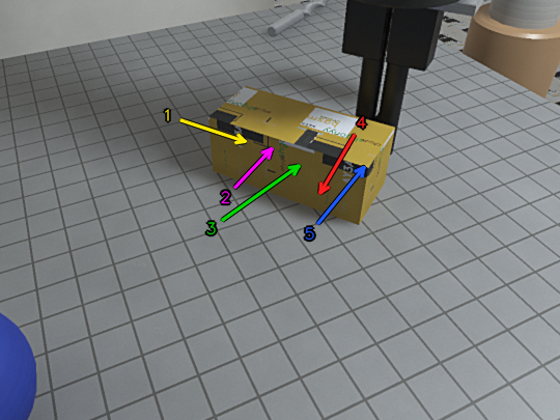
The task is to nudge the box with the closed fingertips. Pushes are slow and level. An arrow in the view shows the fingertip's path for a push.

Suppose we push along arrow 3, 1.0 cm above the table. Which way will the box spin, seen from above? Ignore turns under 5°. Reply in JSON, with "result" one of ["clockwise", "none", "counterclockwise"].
{"result": "none"}
